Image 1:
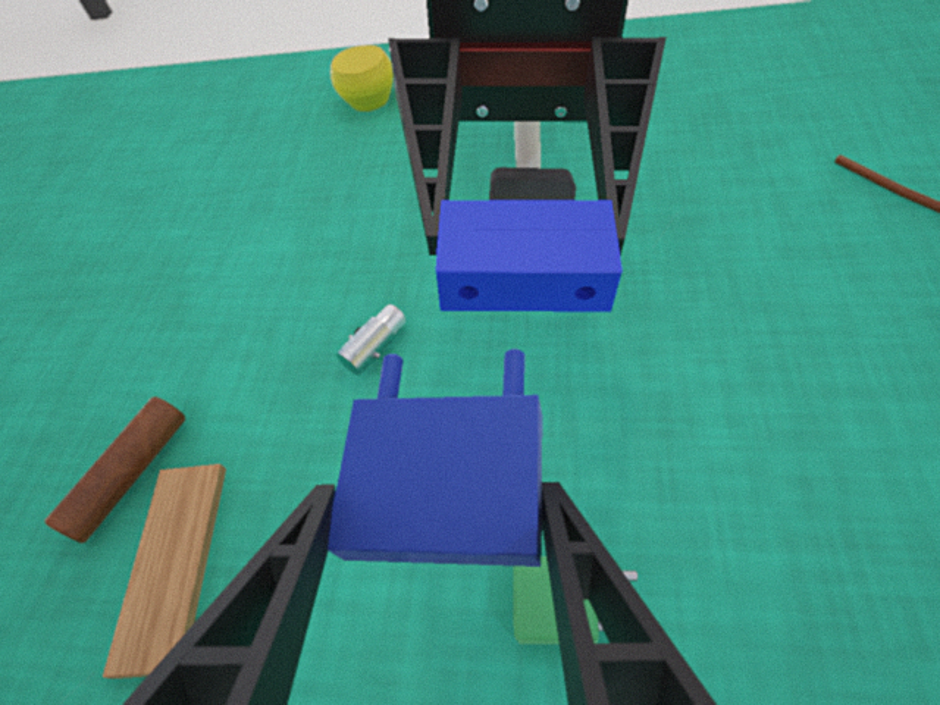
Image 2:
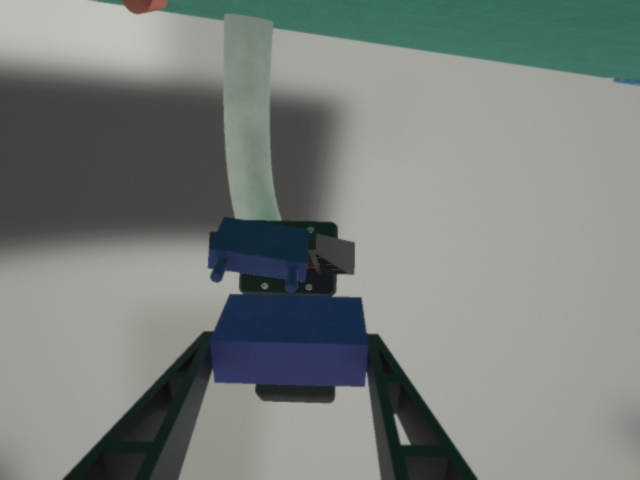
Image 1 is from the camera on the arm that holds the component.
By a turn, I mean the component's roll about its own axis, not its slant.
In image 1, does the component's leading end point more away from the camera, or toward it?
Away
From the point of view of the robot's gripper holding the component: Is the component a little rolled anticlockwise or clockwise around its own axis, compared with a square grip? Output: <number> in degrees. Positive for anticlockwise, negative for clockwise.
+10
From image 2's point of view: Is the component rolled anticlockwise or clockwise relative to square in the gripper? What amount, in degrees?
10° clockwise
